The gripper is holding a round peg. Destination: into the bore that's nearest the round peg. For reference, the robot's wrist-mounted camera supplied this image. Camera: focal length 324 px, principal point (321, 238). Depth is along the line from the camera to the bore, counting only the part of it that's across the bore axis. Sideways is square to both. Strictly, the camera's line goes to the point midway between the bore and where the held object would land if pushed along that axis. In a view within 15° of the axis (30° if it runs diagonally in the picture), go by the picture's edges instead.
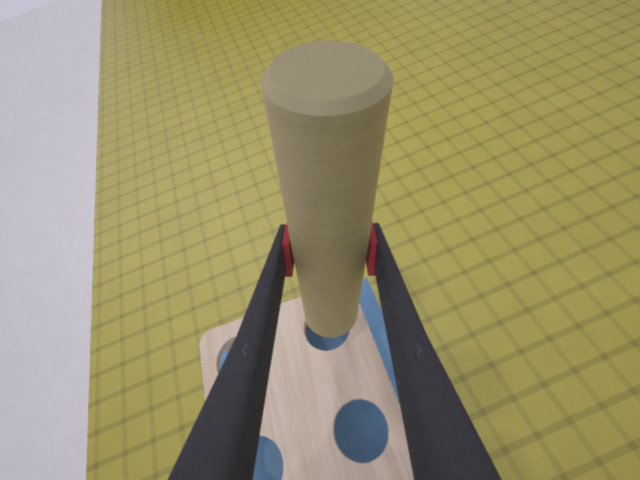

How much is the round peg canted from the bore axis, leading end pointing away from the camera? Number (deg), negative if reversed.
0

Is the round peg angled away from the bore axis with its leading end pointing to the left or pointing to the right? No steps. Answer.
left

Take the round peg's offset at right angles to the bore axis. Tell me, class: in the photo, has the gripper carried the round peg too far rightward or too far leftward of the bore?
It has carried it too far rightward.

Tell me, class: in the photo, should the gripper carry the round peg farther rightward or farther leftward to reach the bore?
It should carry it farther leftward.

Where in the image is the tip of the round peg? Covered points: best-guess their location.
(330, 312)

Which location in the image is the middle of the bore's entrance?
(326, 326)

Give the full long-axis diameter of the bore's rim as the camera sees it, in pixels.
48

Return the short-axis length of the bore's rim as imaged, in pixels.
46

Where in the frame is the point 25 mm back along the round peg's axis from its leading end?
(330, 290)

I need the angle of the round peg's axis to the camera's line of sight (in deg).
23

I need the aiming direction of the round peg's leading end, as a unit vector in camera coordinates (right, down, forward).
[0.03, 0.58, 0.81]

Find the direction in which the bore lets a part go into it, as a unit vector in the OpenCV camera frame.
[0.18, 0.50, 0.85]

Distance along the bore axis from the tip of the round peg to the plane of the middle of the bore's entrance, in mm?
23 mm

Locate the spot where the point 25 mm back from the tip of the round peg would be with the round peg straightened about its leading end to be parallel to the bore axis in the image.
(322, 295)

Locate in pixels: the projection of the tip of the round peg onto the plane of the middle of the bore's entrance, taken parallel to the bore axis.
(337, 325)
